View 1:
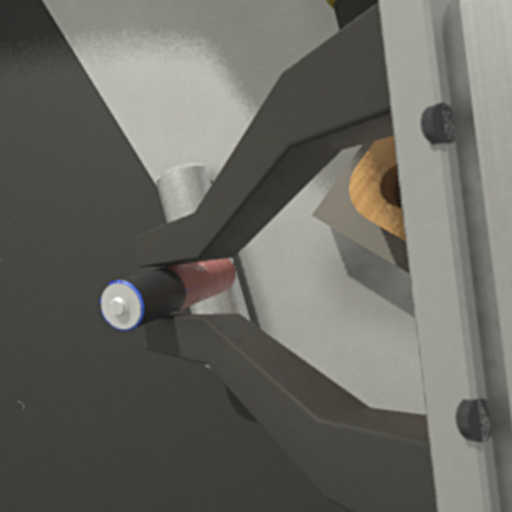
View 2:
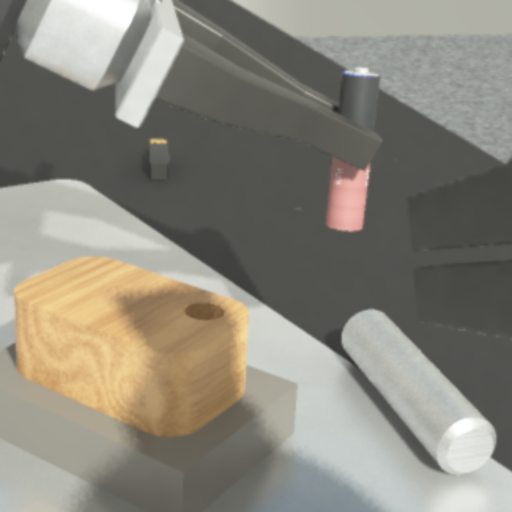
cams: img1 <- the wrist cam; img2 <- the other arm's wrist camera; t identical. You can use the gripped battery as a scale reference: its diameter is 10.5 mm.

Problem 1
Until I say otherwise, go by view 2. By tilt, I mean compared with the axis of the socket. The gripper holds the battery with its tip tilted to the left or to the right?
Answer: The tip is tilted to the left.
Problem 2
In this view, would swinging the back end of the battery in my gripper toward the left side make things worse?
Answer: No
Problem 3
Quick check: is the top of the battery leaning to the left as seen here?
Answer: No.
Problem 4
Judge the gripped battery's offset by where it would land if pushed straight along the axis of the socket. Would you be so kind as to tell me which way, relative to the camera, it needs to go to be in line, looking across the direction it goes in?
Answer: Toward the camera
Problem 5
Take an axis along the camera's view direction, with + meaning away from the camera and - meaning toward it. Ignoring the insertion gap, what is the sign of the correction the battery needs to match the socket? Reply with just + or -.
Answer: -
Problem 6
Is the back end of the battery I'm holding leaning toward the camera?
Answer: No.
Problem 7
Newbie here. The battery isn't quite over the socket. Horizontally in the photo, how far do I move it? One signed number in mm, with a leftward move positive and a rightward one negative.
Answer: +37.3 mm
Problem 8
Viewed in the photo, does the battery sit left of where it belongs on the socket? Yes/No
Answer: No
